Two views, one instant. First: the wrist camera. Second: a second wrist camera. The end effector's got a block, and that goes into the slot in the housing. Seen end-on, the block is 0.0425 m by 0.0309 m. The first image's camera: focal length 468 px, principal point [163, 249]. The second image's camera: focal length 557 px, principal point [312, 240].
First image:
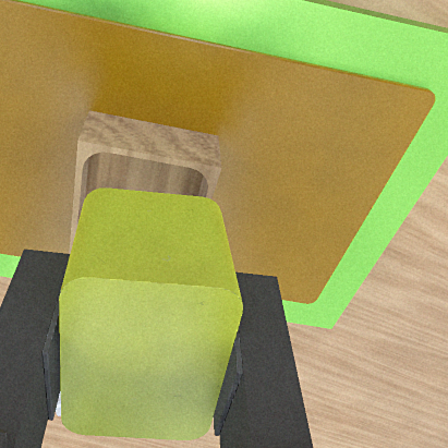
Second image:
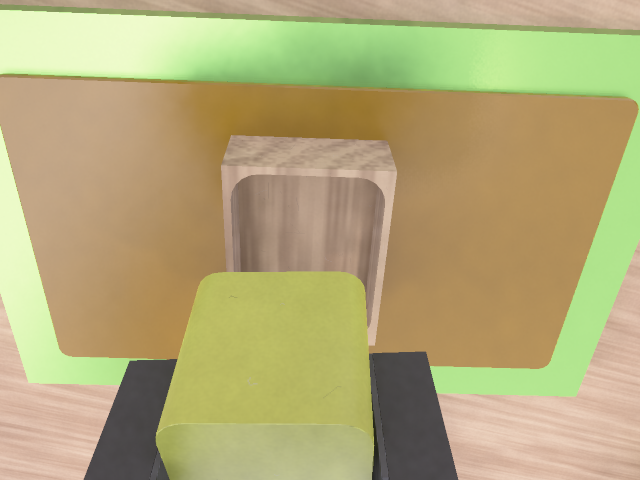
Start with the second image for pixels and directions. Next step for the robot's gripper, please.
Swing the block's rear end 7° toward the camera, pivoting on its leading end. Twist it 4° clockwise, as seen from its rear end. Move the block 3 mm right and 6 mm toward the camera. Then guide it straight in.
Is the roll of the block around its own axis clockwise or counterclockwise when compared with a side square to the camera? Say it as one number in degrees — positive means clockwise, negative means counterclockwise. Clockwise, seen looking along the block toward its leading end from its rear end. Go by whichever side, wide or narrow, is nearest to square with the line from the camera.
-7
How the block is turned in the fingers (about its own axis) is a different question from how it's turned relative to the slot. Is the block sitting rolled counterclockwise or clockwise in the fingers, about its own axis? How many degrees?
0°
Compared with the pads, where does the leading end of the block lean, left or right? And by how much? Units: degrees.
Right, 2°
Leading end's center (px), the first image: [146, 269]
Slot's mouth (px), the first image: [136, 228]
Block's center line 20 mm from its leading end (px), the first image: [144, 328]
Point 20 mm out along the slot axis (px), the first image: [129, 276]
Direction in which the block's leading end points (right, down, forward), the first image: [-0.02, -0.57, 0.82]
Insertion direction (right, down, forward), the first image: [0.04, -0.65, 0.76]
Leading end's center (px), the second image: [287, 350]
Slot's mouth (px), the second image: [305, 264]
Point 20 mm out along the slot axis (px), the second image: [305, 319]
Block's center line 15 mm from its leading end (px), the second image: [281, 413]
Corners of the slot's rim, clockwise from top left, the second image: [229, 173], [388, 178], [368, 340], [236, 336]
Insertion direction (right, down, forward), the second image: [0.00, -0.52, 0.85]
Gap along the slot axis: 23 mm
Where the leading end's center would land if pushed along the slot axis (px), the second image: [290, 284]
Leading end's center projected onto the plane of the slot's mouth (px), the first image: [151, 214]
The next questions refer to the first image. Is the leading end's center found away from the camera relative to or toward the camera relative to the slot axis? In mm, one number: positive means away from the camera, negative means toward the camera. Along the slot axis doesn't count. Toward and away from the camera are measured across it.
-6
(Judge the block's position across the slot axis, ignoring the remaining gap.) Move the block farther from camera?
Yes
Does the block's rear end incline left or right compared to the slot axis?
Right
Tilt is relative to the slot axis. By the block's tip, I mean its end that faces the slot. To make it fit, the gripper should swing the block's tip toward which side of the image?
Right
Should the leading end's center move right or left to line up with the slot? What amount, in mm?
Left, 4 mm
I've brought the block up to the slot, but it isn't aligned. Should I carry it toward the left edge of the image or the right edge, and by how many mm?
The left edge, 4 mm
